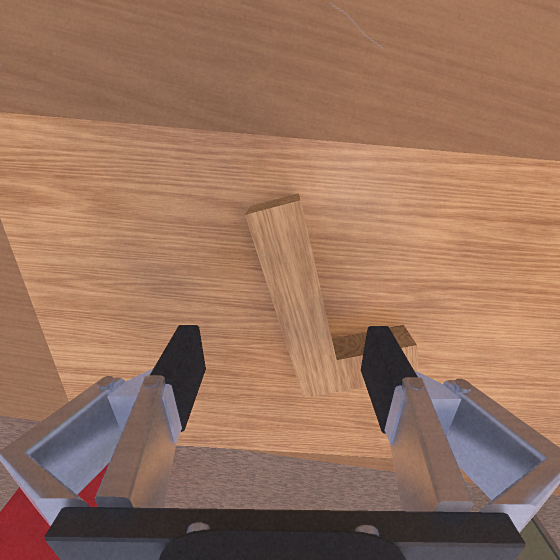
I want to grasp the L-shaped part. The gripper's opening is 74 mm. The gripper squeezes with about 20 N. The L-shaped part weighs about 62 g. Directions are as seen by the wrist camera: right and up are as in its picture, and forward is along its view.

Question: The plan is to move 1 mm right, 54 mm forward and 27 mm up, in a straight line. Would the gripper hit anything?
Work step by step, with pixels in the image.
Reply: Path of the gripper's tip: (283, 348) to (283, 287)
Height above the table: 54 mm to -6 mm
After 55 mm, a finger hits the table at (357, 275).
Answer: Yes

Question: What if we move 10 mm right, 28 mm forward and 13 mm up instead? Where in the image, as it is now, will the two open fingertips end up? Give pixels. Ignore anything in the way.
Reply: (235, 313) and (366, 314)

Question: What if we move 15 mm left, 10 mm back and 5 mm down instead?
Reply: (161, 365) and (335, 367)
